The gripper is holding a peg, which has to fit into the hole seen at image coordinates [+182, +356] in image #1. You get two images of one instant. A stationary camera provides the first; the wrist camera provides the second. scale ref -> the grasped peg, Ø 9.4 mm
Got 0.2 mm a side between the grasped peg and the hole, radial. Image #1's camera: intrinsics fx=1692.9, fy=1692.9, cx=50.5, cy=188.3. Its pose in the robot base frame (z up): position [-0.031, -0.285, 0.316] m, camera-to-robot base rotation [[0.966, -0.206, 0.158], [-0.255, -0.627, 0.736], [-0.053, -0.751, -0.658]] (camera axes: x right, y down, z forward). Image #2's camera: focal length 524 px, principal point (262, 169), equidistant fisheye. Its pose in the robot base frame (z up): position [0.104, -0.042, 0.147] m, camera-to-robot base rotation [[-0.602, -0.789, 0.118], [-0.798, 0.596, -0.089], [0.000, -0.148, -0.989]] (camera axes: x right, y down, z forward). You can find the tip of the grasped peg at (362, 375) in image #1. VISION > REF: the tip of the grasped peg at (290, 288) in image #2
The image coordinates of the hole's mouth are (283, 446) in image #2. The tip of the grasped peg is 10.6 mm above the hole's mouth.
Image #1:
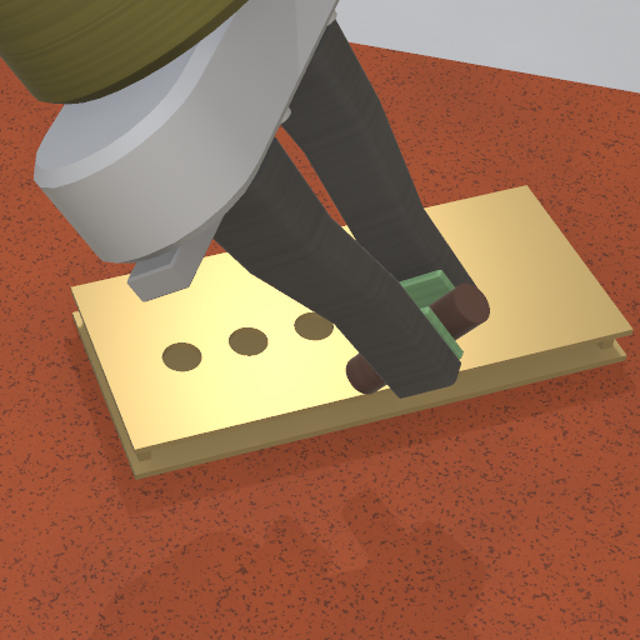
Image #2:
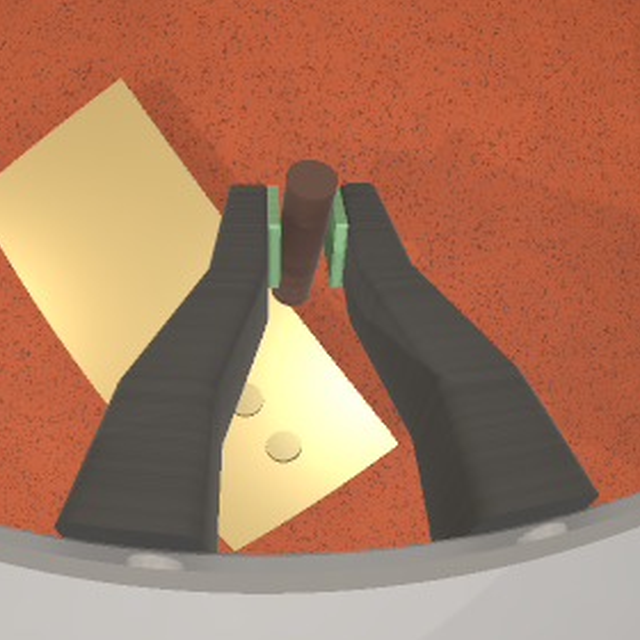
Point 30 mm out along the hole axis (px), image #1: (181, 268)
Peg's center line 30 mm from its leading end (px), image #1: (443, 322)
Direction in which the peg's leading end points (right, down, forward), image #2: [-0.05, 0.67, 0.74]
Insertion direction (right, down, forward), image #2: [0.00, 0.15, 0.99]
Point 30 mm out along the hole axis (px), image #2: (289, 495)

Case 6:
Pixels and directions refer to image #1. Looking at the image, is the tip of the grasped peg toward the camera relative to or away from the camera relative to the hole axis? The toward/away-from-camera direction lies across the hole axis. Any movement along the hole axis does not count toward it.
Toward

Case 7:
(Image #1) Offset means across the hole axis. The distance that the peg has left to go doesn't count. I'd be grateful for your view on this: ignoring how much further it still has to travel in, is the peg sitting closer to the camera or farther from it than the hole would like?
closer

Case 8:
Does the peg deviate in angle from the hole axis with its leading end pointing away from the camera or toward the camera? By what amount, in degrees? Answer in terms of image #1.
Away, 13°
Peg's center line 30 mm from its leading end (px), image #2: (305, 212)
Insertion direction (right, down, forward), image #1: [0.05, 0.75, 0.66]
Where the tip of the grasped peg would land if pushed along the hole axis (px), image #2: (288, 285)
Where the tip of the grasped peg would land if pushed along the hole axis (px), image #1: (359, 406)

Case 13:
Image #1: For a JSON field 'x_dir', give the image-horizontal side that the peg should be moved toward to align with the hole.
left

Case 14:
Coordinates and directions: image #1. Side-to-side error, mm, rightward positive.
42.8 mm

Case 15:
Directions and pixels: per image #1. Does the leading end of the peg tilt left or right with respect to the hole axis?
Left

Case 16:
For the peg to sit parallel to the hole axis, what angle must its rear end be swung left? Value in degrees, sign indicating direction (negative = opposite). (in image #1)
+32

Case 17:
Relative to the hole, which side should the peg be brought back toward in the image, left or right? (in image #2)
Left
